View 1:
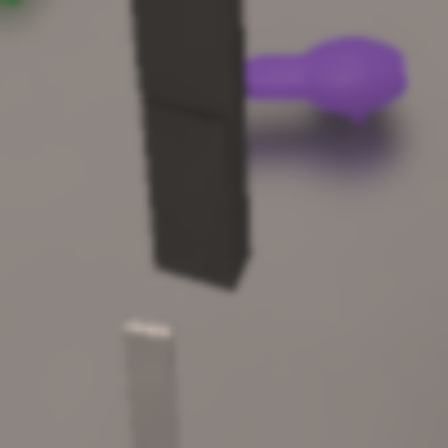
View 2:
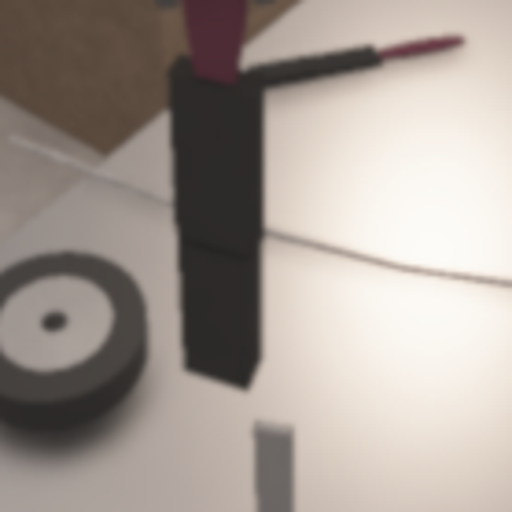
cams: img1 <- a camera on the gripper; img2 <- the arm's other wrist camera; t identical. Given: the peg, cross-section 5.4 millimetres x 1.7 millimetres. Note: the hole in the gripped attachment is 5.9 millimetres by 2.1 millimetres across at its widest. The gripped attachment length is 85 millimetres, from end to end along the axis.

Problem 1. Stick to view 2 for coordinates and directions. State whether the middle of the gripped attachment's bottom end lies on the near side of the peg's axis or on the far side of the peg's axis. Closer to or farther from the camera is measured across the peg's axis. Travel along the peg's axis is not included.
Far side

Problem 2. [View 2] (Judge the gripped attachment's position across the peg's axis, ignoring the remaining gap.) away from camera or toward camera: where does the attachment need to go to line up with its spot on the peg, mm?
toward camera, 1.1 mm

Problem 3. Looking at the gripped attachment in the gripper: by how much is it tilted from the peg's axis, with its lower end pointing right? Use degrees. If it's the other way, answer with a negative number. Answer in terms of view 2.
-1

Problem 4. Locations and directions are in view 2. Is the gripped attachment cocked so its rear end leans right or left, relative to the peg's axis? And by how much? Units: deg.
1 degree right

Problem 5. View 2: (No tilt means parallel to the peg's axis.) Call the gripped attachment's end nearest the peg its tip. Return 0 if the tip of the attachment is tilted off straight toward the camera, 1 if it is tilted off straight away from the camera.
1

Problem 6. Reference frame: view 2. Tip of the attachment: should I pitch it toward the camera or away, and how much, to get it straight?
Toward, 2°

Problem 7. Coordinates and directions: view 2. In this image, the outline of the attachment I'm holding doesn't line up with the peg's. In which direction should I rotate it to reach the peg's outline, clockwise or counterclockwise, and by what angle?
Counterclockwise, 11°.

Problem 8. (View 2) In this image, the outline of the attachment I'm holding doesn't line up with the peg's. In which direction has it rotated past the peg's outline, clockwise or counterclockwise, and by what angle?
Clockwise, 11°.
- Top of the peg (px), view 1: (147, 323)
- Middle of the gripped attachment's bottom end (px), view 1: (203, 262)
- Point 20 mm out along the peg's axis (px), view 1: (139, 199)
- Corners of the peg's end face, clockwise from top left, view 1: (127, 315), (171, 321), (168, 331), (124, 325)
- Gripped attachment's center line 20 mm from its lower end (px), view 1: (194, 126)
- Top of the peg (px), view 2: (273, 425)
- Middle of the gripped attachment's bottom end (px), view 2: (222, 365)
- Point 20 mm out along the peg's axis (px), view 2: (271, 323)
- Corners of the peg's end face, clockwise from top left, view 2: (255, 419), (292, 424), (291, 432), (254, 427)
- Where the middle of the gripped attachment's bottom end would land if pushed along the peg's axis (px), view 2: (225, 420)
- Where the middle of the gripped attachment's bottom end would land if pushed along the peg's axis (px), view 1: (205, 329)
